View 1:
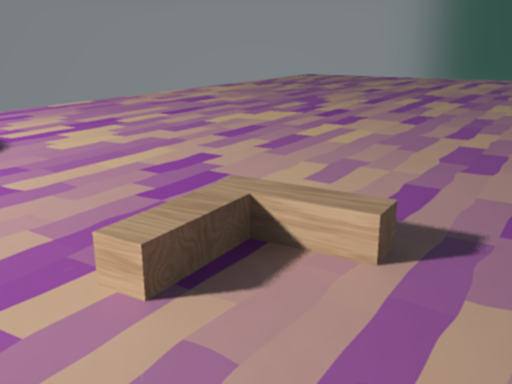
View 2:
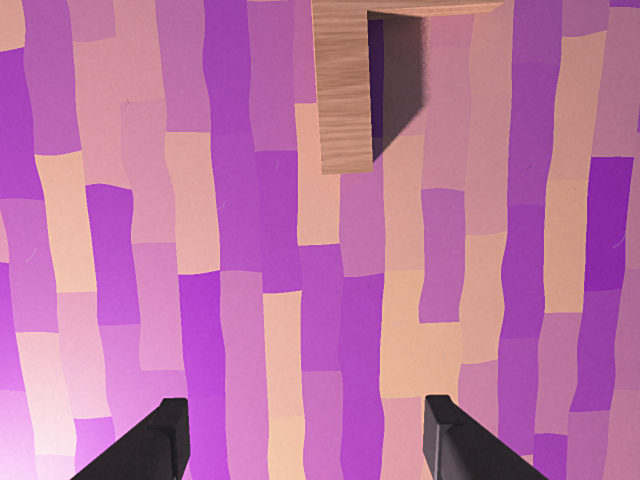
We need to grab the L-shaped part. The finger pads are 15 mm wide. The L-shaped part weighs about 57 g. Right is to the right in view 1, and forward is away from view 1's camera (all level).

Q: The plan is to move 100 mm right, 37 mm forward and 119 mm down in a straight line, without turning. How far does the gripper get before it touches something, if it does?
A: All the way
